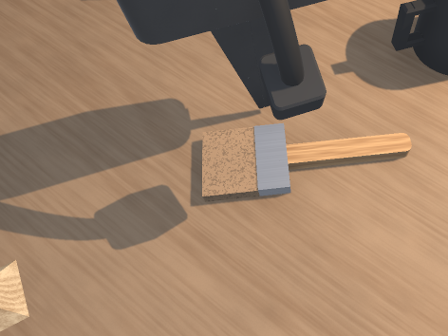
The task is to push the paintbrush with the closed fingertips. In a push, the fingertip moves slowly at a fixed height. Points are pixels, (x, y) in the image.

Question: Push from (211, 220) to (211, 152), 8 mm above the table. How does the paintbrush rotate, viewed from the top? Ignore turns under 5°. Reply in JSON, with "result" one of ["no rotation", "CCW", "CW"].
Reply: {"result": "CW"}

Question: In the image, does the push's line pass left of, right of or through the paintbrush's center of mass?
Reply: Left of it

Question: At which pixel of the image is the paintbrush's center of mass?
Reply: (281, 157)
